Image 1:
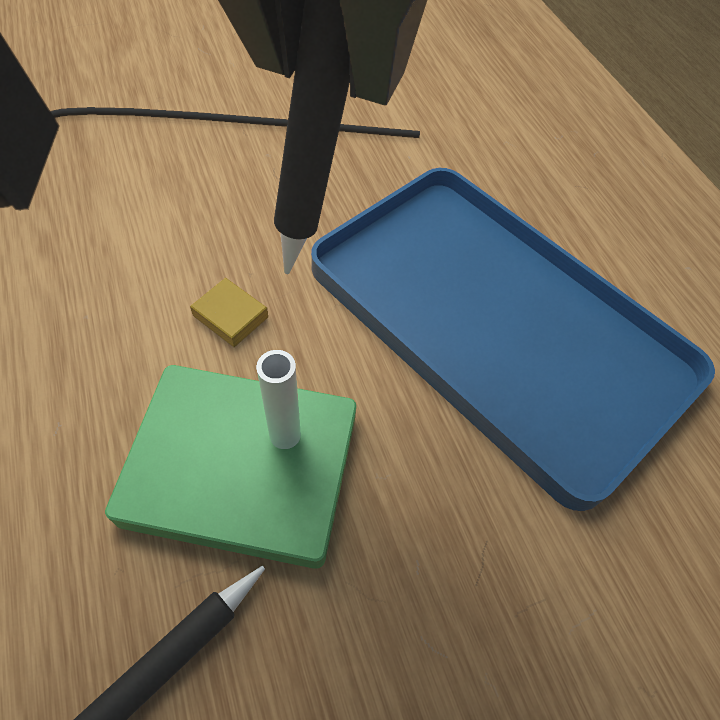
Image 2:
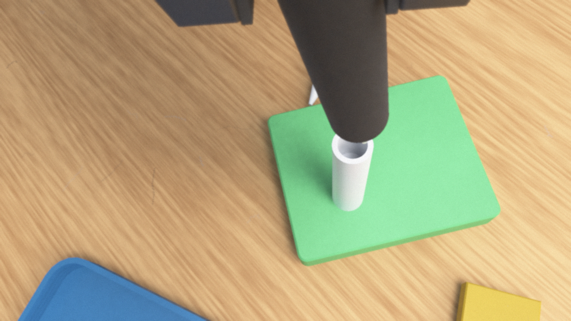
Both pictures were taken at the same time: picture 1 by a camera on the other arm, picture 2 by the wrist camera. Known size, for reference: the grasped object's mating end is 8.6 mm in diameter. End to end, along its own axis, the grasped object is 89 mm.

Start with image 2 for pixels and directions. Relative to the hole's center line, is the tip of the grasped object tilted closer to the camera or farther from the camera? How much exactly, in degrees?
farther, 9.1 degrees
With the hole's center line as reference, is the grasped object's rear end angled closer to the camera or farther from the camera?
closer
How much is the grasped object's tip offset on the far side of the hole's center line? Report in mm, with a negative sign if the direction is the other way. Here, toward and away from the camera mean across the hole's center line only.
-13.2
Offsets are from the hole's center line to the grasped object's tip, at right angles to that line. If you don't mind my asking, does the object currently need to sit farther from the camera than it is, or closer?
farther
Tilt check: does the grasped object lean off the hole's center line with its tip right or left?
right
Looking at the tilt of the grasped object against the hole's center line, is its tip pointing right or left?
right
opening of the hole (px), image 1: (276, 366)
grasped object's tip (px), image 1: (287, 272)
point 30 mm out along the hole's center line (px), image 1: (269, 313)
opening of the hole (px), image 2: (352, 144)
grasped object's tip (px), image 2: (364, 140)
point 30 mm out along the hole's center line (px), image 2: (357, 98)
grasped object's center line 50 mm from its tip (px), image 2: (341, 40)
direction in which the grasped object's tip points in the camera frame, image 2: [0.23, 0.23, 0.95]
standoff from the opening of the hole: 33.5 mm
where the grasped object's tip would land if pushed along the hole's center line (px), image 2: (357, 185)
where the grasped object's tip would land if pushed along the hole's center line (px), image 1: (292, 335)
